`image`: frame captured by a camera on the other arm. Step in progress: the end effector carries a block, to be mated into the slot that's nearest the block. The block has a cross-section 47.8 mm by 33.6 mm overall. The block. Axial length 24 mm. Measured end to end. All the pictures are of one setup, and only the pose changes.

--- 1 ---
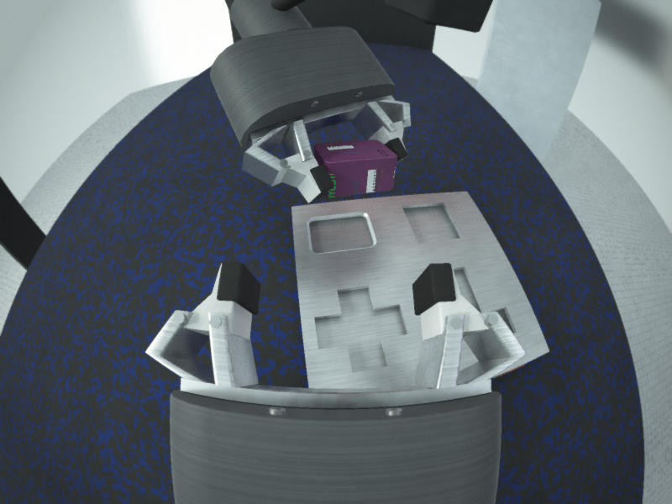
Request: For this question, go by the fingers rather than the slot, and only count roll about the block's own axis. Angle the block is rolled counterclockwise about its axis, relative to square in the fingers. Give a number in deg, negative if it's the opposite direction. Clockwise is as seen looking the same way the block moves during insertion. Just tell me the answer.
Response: -19
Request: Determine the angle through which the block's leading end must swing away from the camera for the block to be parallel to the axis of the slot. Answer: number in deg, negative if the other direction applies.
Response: 11
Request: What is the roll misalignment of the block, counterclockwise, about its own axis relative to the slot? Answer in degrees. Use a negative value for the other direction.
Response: 8
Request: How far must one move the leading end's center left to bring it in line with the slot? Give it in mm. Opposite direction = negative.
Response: 8
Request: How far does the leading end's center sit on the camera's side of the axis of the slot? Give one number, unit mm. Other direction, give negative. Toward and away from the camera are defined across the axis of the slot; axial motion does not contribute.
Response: -1
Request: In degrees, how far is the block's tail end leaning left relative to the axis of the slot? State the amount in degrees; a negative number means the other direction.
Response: 0
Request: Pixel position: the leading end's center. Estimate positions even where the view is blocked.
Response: (353, 181)
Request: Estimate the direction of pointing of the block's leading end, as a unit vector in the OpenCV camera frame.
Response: [-0.01, 0.75, 0.66]

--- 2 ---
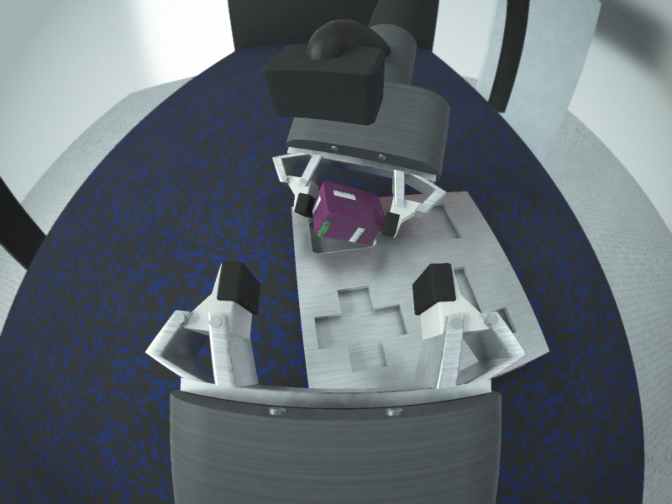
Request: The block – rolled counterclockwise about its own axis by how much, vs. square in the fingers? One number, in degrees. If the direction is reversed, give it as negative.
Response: 26
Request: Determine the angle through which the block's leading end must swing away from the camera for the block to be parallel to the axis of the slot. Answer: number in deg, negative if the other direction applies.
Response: 2
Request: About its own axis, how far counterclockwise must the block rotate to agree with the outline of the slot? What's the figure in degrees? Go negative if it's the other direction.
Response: 2
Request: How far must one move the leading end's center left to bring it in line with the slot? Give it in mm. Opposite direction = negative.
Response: 1
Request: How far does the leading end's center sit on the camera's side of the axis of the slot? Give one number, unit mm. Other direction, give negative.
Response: 4
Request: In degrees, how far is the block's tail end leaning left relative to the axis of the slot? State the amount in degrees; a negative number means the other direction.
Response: -23
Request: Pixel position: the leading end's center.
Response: (341, 223)
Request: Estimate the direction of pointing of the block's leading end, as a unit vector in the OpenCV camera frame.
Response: [-0.39, 0.58, 0.72]

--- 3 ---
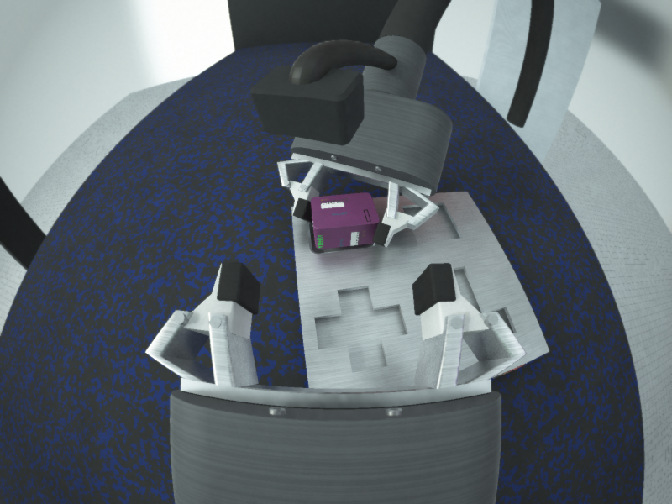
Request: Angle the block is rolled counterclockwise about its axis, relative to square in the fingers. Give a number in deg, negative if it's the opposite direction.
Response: 31
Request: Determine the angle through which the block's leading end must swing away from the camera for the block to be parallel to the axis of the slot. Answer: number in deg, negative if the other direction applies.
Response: 0
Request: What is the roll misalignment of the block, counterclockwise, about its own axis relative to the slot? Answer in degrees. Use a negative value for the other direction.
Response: -1
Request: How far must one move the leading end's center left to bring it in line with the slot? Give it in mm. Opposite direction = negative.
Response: 2
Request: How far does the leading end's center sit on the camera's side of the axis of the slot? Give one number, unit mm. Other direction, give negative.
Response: 2
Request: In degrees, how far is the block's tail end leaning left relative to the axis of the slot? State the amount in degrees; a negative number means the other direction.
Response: 0
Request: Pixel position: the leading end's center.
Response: (343, 230)
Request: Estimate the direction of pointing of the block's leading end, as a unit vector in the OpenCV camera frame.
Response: [0.00, 0.60, 0.80]

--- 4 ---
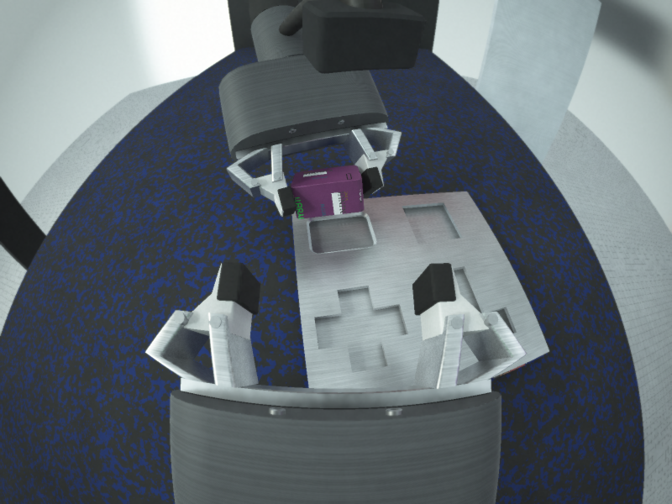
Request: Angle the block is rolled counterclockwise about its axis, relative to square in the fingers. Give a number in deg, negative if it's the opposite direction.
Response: -18
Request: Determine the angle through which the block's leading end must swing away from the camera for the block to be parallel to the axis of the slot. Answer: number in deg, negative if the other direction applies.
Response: 19
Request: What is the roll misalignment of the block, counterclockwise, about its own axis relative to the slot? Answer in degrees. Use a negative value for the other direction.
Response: -6
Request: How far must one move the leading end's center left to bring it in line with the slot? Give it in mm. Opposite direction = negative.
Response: -8
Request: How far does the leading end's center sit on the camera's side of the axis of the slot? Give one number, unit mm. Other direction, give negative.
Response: 0
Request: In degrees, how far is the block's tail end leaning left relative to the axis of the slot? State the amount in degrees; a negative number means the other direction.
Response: 7
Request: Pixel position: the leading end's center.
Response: (330, 205)
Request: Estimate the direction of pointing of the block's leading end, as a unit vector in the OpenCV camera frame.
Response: [0.12, 0.82, 0.55]

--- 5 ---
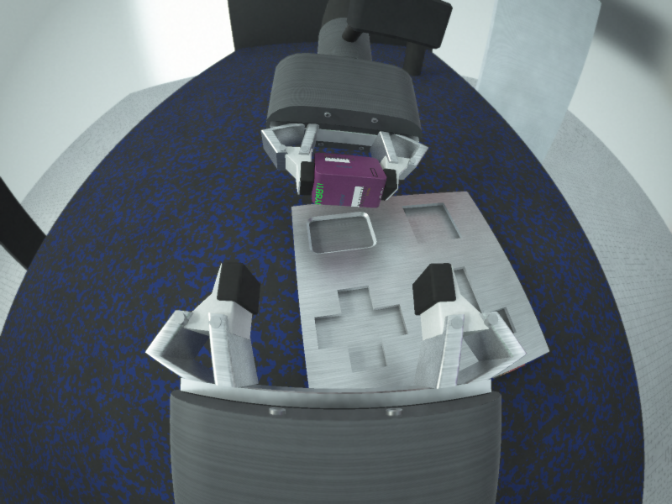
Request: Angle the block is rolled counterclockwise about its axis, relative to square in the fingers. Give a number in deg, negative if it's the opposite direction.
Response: 0
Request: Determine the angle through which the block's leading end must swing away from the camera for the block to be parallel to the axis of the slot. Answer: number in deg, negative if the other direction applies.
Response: 10
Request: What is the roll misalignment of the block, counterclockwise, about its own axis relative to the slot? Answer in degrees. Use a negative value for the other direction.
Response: -4
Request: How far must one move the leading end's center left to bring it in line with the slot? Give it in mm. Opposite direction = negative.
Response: 2
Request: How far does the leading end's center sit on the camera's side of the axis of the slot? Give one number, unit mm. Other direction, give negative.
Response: -5
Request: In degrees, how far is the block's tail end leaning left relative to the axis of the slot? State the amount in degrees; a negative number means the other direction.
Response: -7
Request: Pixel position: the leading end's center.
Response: (344, 193)
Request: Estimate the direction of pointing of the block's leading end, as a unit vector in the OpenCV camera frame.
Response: [-0.13, 0.72, 0.68]

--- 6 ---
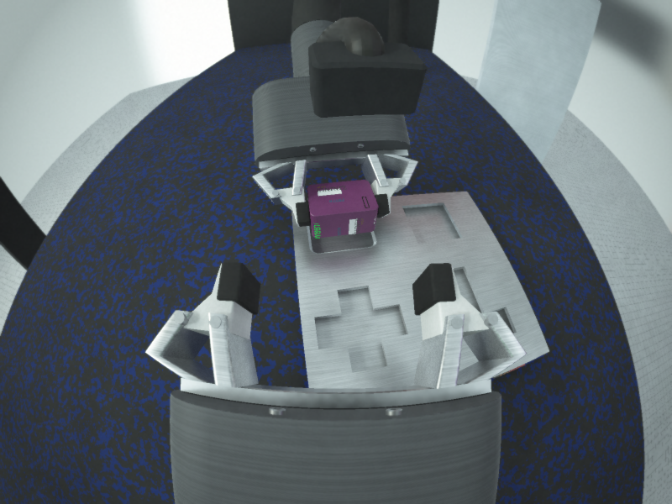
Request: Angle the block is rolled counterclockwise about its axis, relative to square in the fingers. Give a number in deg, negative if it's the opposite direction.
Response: 0
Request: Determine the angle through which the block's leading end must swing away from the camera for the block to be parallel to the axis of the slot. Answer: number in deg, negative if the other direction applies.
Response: 0
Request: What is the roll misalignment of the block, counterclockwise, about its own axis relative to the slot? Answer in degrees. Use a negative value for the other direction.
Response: 0
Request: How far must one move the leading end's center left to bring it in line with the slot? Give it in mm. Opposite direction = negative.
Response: 0
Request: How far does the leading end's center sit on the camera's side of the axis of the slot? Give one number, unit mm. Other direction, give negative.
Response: 0
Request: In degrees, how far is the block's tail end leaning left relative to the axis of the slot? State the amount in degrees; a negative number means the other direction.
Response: 0
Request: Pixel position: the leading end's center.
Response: (341, 218)
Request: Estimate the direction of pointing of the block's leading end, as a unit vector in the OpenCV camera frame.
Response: [0.00, 0.60, 0.80]

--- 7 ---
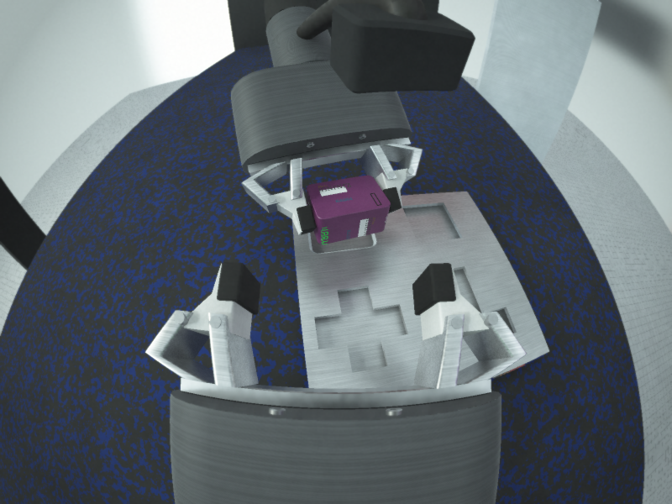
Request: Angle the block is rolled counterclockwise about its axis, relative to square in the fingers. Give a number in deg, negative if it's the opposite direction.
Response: 0
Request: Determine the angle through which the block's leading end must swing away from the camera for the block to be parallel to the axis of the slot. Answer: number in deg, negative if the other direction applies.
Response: 1
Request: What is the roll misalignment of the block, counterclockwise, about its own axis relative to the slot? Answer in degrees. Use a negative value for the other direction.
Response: 9
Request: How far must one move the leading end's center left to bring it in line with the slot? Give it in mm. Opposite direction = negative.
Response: 3
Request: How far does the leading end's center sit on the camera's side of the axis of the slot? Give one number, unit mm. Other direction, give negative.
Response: 16
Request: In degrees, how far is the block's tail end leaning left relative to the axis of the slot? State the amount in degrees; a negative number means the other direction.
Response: -2
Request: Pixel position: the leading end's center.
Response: (345, 220)
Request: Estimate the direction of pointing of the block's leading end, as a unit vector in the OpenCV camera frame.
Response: [-0.04, 0.62, 0.78]

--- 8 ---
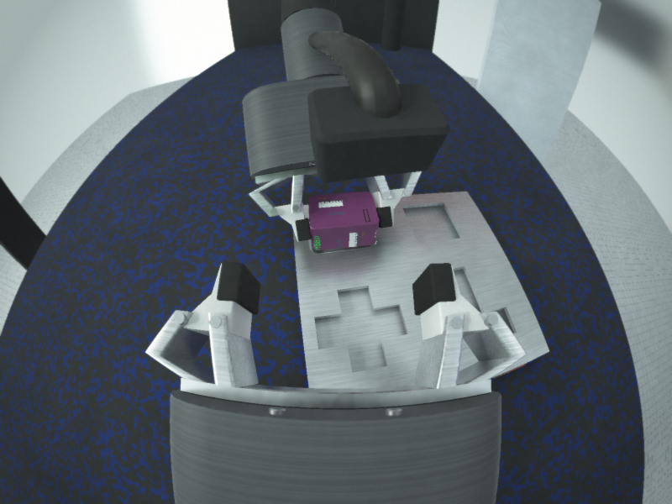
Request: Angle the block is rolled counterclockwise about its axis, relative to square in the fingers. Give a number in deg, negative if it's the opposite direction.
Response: -5
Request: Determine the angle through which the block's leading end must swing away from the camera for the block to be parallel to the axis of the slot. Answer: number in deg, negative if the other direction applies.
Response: 0
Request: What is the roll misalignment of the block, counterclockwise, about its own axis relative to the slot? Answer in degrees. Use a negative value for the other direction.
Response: -3
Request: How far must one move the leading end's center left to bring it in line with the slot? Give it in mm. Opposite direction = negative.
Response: 1
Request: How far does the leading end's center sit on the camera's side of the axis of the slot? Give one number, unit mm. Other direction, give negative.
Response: 8
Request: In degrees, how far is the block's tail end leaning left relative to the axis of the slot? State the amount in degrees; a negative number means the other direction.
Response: 1
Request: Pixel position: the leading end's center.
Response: (342, 230)
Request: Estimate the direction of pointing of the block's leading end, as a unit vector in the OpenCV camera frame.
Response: [0.02, 0.60, 0.80]
